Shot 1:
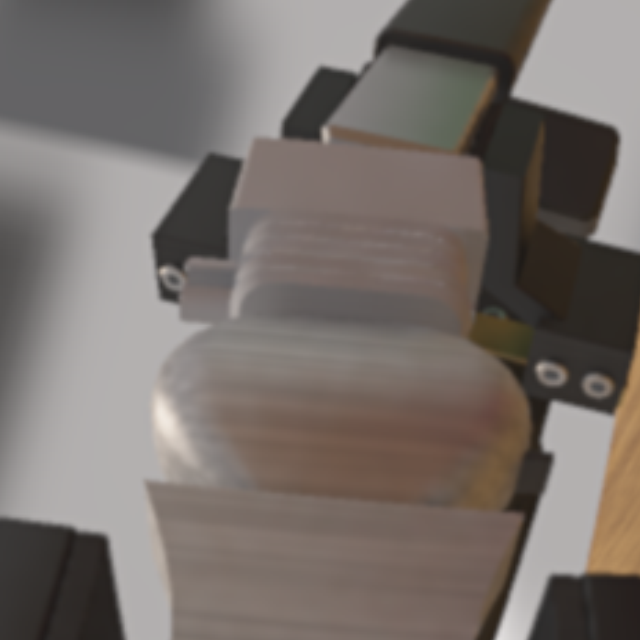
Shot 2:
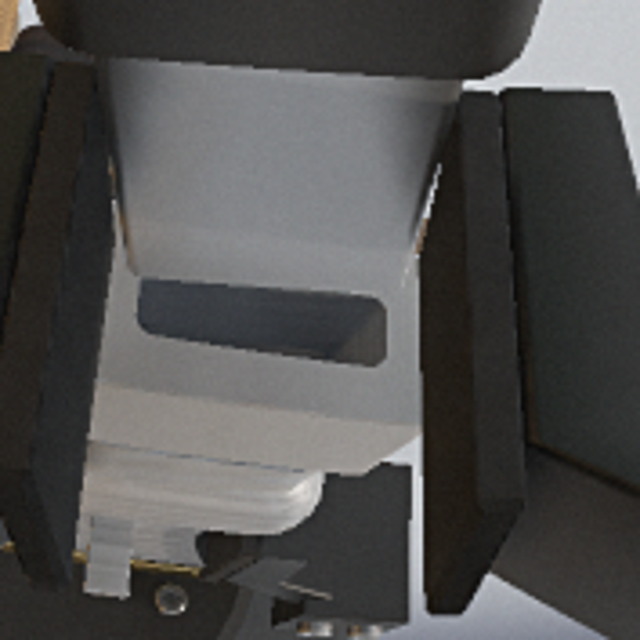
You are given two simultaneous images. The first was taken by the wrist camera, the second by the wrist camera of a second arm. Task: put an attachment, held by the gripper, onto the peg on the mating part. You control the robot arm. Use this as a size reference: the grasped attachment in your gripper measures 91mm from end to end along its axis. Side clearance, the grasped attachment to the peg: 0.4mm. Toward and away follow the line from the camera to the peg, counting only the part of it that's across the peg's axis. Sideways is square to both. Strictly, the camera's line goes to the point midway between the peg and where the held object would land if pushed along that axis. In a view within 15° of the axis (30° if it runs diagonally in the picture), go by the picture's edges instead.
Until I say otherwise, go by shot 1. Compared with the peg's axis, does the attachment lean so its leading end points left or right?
Left
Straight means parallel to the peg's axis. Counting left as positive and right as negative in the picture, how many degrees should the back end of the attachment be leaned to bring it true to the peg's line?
13°
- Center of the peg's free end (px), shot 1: (385, 158)
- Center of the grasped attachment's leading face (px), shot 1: (361, 196)
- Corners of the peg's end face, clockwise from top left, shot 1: (327, 135), (447, 162), (444, 180), (326, 154)
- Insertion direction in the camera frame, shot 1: [0.26, -0.60, 0.76]
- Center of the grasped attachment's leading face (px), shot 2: (265, 316)
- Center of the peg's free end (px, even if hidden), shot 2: (266, 259)
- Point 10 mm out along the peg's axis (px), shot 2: (263, 307)
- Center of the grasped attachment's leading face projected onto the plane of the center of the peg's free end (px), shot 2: (268, 262)
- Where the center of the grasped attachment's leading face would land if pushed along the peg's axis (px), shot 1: (384, 159)
